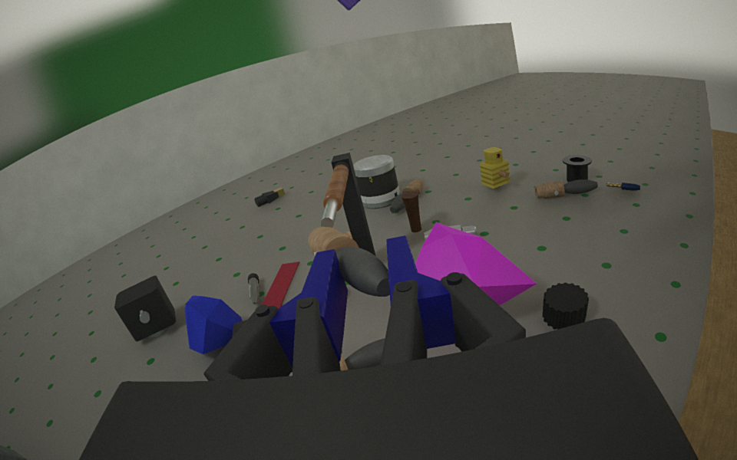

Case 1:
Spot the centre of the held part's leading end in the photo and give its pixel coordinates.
(321, 239)
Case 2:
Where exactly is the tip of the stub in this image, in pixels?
(327, 223)
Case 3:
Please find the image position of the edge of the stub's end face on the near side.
(328, 217)
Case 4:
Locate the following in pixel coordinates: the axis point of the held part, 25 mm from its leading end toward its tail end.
(337, 252)
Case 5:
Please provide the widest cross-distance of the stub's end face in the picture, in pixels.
13
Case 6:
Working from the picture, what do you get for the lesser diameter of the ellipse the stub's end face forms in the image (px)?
12
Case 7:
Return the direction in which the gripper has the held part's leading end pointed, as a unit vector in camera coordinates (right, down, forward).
[-0.42, -0.20, 0.88]
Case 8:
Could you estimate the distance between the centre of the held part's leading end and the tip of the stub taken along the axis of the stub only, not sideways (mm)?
14
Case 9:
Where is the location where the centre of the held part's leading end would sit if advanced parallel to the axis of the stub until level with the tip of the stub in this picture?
(324, 227)
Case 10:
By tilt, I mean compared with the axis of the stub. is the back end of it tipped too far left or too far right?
right
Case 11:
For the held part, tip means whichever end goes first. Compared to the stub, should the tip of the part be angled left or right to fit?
Right.
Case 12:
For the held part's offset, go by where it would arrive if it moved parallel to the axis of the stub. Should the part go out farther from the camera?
No
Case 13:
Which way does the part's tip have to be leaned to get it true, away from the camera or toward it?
Toward
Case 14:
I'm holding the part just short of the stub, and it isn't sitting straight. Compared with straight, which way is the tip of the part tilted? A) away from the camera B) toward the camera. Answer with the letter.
A
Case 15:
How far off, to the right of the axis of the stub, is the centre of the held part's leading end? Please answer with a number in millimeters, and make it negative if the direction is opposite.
-1
